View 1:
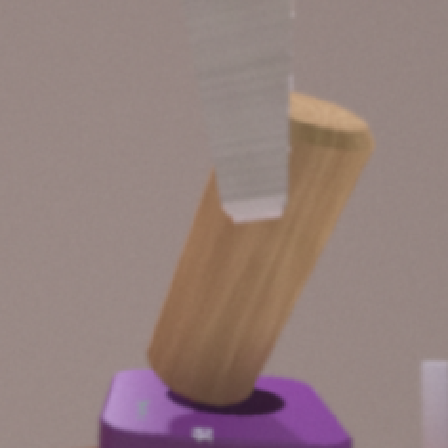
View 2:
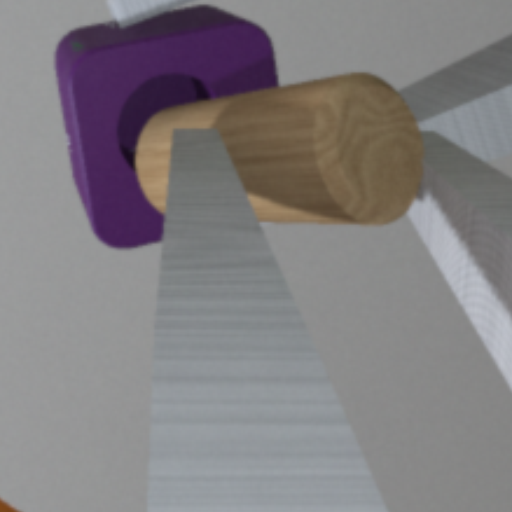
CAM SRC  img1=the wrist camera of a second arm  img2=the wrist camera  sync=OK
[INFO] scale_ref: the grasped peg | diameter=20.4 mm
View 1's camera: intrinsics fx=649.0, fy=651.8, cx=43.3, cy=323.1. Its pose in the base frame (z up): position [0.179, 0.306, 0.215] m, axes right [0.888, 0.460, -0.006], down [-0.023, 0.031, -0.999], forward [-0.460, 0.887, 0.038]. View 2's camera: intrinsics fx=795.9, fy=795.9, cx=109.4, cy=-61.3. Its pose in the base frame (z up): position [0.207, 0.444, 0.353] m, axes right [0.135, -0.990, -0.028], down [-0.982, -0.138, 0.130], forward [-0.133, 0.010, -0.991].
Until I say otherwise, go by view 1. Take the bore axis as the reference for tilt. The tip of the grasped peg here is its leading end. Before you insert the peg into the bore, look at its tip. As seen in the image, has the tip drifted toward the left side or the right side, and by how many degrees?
The left side, 16 degrees

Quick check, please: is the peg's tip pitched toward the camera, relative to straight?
No

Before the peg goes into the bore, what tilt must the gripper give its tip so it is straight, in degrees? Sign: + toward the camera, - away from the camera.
+22°

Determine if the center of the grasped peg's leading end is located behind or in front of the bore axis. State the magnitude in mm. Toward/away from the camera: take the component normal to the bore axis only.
0 mm

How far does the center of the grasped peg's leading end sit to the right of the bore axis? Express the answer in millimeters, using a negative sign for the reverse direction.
-5

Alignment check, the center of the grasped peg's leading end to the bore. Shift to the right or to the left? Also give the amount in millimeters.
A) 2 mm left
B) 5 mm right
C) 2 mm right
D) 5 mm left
B
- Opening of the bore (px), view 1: [224, 397]
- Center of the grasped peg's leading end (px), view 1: [196, 374]
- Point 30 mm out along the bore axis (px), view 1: [234, 233]
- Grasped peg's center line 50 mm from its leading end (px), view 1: [309, 110]
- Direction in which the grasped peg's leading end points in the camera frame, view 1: [-0.19, 0.80, 0.57]
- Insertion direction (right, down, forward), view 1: [-0.01, 0.98, 0.18]
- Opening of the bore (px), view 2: [172, 128]
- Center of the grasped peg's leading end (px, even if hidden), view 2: [177, 162]
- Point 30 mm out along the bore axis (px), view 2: [220, 181]
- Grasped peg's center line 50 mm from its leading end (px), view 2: [380, 145]
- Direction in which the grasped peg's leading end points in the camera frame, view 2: [-0.48, 0.28, 0.83]
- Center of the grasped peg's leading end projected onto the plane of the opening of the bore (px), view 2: [172, 156]
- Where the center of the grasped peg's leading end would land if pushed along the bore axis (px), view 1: [195, 394]
